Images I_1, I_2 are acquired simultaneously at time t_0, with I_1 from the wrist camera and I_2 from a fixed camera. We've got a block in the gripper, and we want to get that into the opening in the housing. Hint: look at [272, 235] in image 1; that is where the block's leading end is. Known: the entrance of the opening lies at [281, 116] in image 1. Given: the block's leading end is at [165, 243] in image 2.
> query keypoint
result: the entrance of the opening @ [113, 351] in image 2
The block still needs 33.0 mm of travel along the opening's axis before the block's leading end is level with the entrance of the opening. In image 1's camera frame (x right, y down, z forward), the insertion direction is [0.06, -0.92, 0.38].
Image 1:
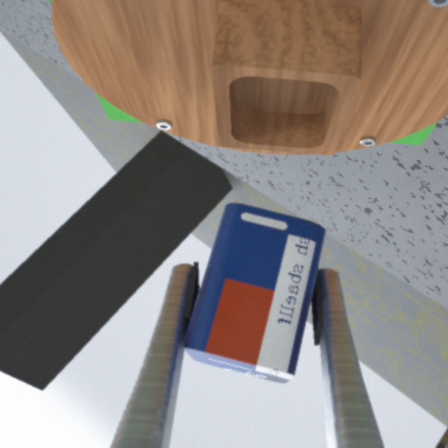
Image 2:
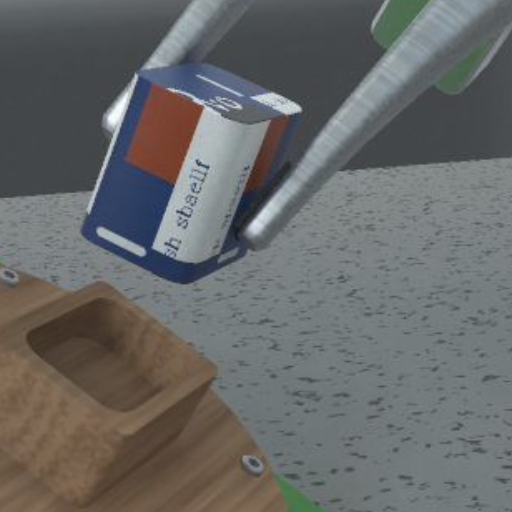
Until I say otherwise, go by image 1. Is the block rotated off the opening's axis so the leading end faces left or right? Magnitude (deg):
Right, 10 deg

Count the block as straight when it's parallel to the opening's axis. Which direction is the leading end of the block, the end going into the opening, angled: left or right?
right

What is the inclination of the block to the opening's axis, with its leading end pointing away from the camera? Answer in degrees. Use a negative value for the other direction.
2

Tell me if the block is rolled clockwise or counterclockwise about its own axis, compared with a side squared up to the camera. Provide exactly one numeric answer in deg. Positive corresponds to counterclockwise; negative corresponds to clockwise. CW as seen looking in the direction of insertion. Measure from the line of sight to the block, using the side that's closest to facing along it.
2

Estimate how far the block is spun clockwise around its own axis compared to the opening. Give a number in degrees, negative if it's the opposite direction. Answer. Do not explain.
0

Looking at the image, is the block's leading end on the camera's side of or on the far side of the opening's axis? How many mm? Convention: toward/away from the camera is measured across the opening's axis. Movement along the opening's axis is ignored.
Far side, 7.7 mm

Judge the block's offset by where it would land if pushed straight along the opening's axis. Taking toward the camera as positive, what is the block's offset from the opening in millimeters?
-7.7 mm

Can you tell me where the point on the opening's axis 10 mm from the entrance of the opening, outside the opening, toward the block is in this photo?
[278, 148]

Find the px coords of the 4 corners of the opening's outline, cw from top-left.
[228, 74], [343, 83], [322, 149], [231, 142]

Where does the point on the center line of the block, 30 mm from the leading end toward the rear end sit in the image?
[244, 344]

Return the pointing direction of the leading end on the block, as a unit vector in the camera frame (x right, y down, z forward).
[0.23, -0.88, 0.41]

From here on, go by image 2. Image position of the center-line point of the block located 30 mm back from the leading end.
[213, 116]

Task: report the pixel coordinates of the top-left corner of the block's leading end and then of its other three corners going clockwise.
[70, 232], [151, 204], [252, 253], [182, 288]

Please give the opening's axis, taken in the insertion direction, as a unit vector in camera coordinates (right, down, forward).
[-0.50, 0.81, 0.32]

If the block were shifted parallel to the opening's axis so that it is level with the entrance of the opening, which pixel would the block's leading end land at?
[97, 361]

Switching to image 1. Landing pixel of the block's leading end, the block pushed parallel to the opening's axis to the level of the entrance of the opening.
[279, 128]
